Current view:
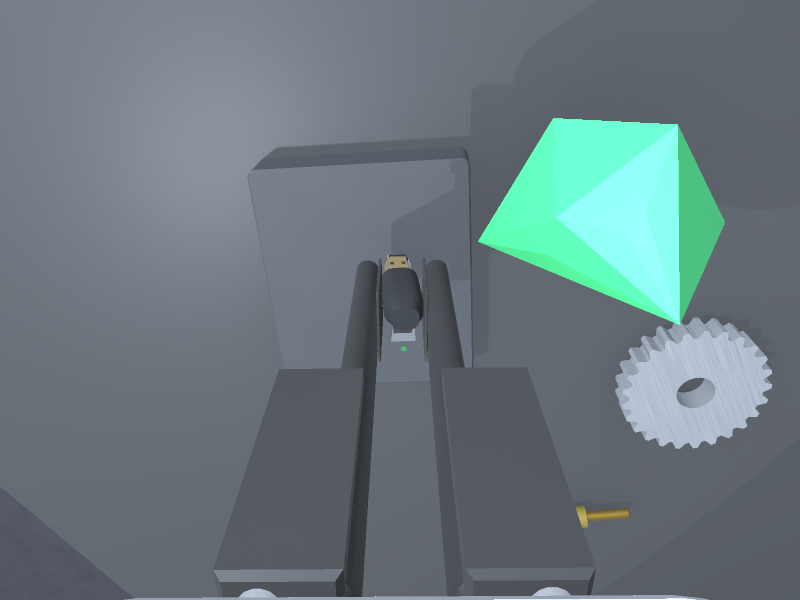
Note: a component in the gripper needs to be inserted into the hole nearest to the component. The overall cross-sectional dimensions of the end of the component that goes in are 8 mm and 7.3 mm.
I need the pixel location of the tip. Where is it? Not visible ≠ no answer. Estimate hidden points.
(396, 266)
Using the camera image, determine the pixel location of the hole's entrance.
(397, 265)
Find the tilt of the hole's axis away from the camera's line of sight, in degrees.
24.8
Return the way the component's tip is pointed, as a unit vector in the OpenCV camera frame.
[-0.07, -0.43, 0.90]
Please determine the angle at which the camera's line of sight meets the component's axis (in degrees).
23.0
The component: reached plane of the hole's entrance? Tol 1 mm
yes
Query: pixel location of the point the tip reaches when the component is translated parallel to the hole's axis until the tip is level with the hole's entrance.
(396, 265)
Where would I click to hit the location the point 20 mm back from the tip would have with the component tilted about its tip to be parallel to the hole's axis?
(393, 295)
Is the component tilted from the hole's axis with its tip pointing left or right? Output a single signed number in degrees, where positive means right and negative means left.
-6.4
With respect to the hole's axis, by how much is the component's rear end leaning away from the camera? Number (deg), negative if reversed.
-2.7
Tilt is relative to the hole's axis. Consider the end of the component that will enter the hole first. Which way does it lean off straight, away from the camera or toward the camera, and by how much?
Away from the camera, 2.7°
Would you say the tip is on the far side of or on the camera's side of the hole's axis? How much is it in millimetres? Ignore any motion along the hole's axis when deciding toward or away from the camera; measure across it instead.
0.1 mm to the far side
